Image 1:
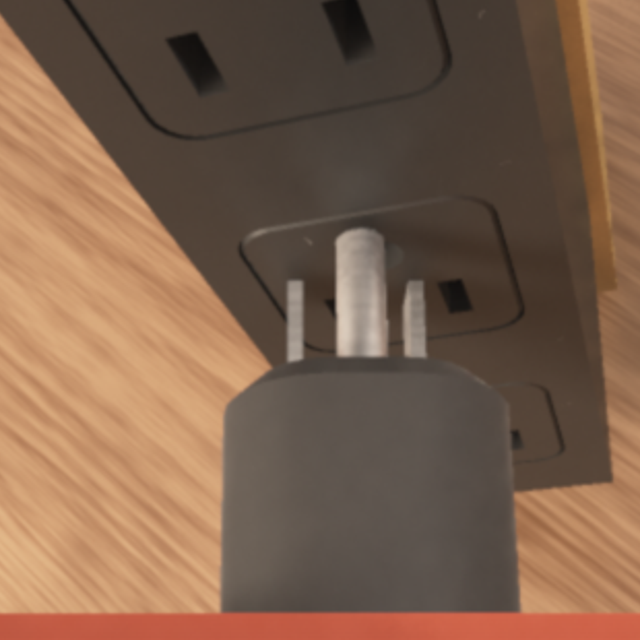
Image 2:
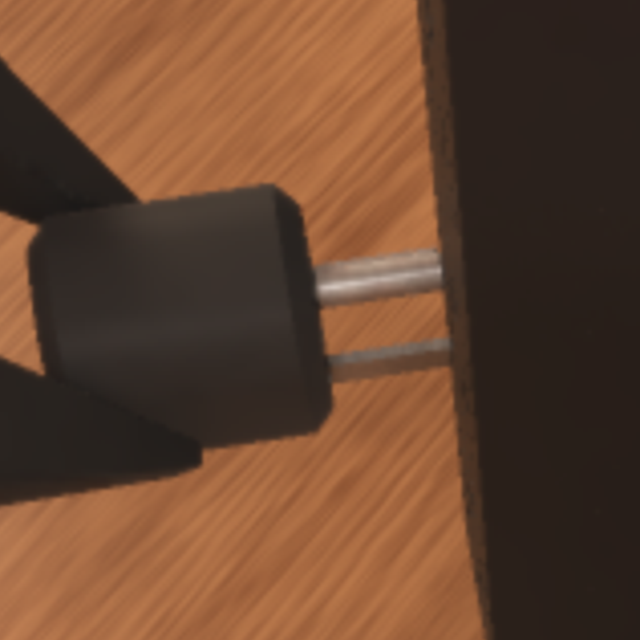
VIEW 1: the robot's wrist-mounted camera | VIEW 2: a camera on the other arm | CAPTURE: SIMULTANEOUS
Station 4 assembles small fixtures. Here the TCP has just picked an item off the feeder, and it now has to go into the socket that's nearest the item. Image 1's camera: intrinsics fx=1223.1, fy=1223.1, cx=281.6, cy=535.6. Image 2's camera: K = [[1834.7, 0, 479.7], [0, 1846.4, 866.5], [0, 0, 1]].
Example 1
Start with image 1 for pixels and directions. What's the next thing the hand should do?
Turn the item 18° anticlockwise, as seen from its rear end. Shift the item 0.0033 m to the right and 0.0050 m away from the viewer. Then guide it straight in.
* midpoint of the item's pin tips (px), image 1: (356, 268)
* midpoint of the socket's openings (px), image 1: (388, 283)
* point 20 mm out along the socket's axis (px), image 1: (393, 456)
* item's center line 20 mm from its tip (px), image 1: (360, 447)
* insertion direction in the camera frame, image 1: [0.00, -0.95, 0.30]
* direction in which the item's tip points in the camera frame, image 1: [0.00, -0.95, 0.30]
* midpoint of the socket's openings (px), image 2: (456, 330)
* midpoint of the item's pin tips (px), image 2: (445, 290)
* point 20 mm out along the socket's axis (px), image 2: (309, 352)
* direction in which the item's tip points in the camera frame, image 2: [0.99, -0.15, 0.02]
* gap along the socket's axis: 0.0008 m
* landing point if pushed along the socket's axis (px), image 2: (451, 289)
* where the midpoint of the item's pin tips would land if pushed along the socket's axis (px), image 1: (356, 261)
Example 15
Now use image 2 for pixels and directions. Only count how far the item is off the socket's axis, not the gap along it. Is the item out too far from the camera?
No
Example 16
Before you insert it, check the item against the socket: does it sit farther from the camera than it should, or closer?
Closer
